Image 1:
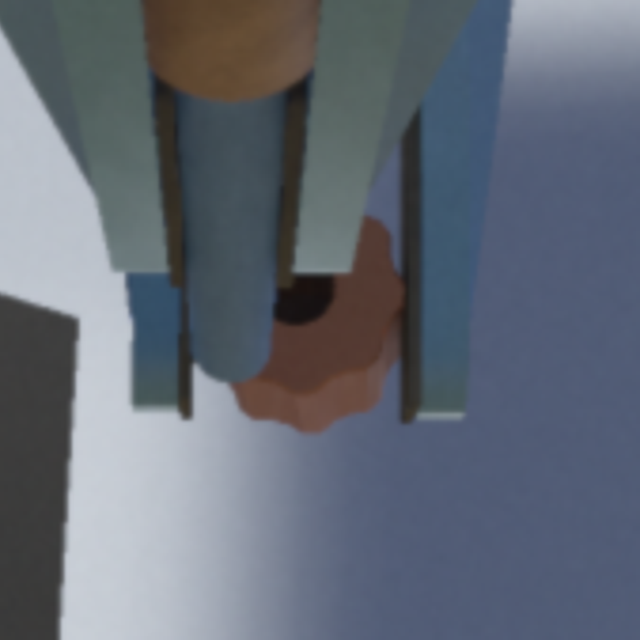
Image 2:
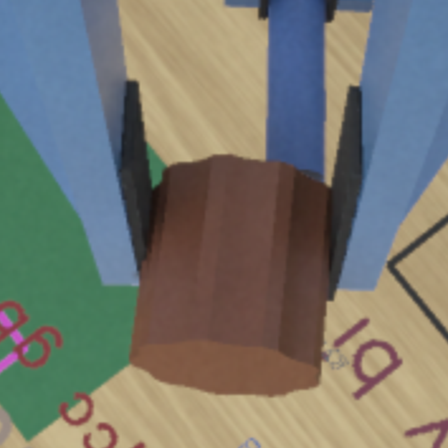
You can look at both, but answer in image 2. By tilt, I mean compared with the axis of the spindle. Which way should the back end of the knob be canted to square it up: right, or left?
It should be canted right.
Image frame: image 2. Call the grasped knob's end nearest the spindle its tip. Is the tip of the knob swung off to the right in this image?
Yes.
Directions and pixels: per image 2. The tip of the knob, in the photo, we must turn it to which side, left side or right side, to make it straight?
left
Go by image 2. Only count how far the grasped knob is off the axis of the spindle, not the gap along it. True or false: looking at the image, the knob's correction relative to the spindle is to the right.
True
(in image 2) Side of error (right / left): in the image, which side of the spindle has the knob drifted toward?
Left
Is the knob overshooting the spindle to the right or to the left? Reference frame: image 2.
left
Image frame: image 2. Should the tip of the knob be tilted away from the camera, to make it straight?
No
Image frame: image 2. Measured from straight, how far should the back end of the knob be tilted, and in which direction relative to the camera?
5°, away from the camera
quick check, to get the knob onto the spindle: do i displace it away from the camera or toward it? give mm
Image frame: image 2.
away from the camera, 6.8 mm
